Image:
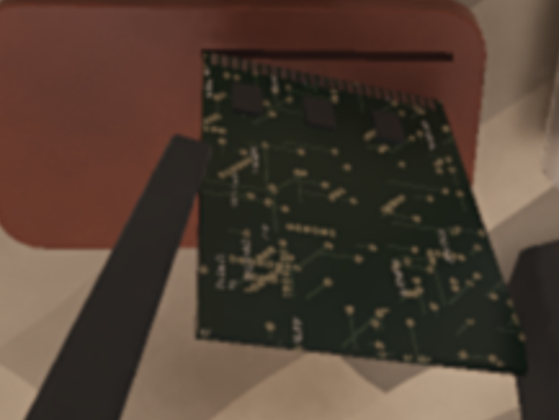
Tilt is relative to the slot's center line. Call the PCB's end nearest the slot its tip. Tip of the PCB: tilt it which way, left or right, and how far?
6° to the right

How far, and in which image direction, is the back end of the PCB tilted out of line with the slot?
6° to the right

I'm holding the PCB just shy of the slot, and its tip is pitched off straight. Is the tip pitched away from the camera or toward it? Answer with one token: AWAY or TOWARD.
TOWARD

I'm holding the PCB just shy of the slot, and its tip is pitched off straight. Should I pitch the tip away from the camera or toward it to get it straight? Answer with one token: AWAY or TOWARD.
AWAY

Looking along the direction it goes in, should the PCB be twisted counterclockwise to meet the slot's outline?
Yes.

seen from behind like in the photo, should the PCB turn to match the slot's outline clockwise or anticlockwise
anticlockwise

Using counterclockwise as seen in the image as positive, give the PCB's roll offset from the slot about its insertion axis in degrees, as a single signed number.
-17

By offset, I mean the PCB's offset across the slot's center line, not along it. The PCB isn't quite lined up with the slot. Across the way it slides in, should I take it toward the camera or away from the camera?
toward

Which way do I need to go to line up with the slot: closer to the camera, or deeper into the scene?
Closer to the camera.

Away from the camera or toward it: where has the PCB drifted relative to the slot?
Away from it
